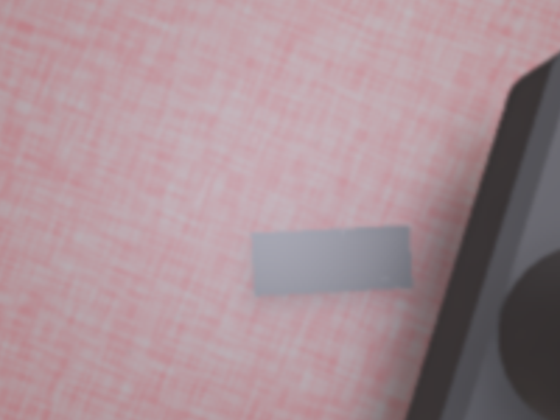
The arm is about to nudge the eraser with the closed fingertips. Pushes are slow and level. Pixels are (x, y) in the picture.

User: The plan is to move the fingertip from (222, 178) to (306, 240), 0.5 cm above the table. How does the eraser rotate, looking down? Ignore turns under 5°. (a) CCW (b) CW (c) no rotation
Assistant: a
